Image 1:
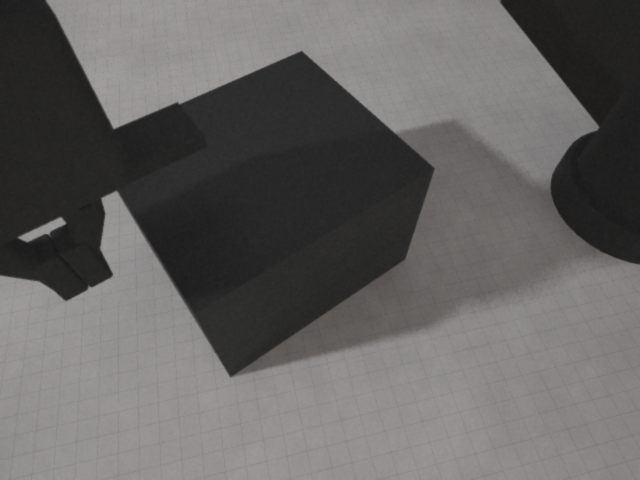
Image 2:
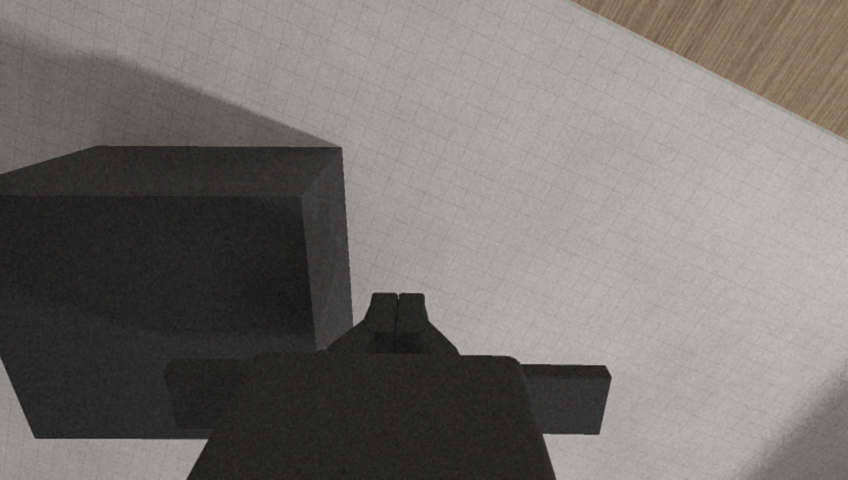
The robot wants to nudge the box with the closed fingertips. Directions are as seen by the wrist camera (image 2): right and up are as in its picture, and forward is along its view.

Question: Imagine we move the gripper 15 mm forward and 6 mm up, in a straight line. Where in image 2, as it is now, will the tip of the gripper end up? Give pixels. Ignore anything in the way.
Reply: [400, 285]

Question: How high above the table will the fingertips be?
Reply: 41 mm

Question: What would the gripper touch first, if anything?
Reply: Nothing
